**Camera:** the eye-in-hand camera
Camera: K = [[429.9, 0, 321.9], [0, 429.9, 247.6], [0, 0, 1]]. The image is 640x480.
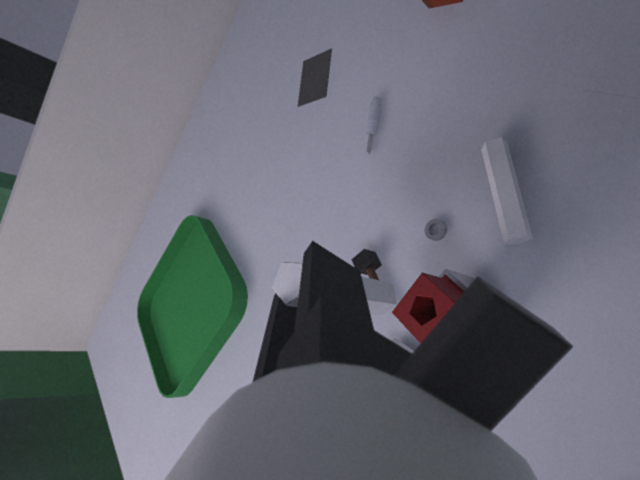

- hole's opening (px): (422,309)
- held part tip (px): (382,297)
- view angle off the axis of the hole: 30 deg
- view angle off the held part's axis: 30 deg
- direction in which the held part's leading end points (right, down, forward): [0.60, 0.17, 0.78]
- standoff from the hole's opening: 39 mm
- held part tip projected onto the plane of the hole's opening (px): (422,304)
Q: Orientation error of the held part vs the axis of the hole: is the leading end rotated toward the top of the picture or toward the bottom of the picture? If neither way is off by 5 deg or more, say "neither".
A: neither
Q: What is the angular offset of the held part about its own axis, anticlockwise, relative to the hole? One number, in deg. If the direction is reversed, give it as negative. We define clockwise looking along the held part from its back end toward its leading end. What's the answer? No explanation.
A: 0
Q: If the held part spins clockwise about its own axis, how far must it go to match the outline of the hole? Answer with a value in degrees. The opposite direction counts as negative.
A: 0
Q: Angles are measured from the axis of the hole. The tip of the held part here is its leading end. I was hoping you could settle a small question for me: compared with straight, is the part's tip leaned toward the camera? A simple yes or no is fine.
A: No
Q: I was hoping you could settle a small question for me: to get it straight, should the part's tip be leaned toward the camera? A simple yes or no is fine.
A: Yes
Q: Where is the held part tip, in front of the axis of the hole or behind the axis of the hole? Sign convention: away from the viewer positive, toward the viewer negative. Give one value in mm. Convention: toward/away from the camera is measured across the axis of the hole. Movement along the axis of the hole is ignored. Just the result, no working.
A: 1
